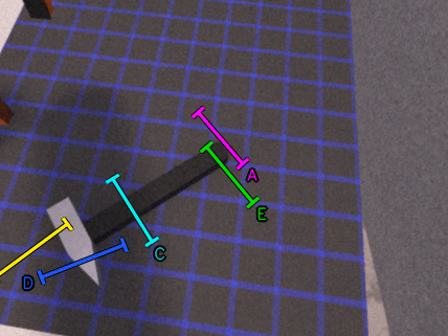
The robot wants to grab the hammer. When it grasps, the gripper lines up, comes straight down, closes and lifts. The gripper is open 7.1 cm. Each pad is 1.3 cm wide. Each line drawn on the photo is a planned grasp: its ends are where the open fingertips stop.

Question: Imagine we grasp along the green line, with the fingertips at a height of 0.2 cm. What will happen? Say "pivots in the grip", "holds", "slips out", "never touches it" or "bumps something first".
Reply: pivots in the grip
